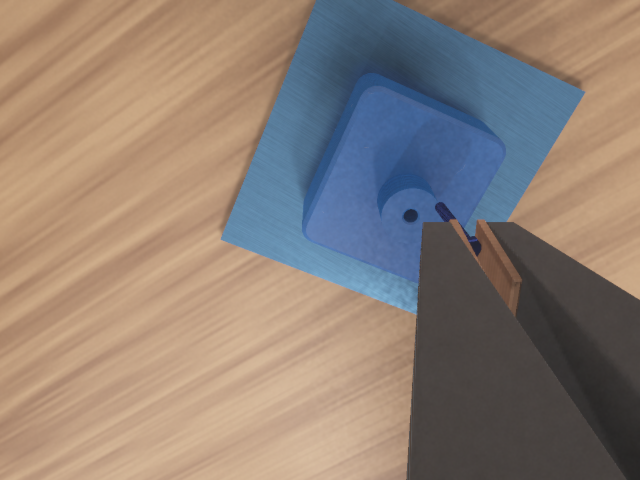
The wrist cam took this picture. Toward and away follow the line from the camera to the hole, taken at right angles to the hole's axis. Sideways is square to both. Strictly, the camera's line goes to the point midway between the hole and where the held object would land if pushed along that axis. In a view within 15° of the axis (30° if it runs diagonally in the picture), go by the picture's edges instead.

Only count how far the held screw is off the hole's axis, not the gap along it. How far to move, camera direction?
1.3 mm away from the camera.
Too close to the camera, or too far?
Too close.
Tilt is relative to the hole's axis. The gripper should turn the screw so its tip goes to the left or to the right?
So the tip goes to the right.
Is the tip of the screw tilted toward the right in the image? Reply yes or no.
no
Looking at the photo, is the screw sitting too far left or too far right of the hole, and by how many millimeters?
Too far right, 8.3 mm
